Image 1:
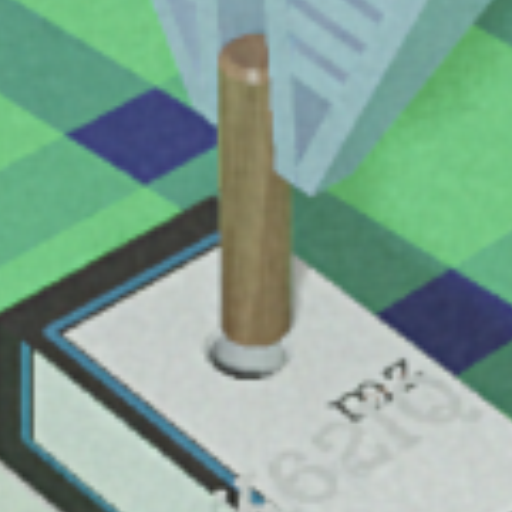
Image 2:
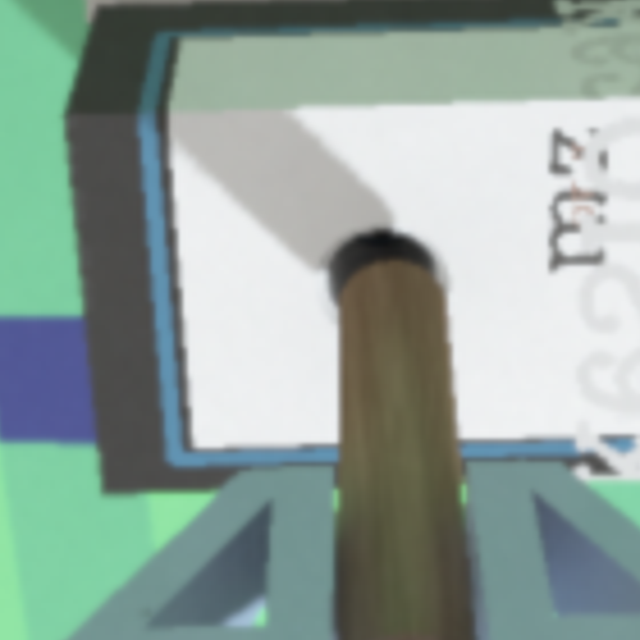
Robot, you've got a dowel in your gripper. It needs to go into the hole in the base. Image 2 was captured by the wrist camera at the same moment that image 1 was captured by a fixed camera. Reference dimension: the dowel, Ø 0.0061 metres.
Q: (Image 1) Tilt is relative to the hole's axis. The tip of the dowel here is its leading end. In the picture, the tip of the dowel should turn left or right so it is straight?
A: left

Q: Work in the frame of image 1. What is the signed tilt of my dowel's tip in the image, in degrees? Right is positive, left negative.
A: 2°

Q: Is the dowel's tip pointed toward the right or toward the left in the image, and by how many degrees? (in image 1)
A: Toward the right, 2°
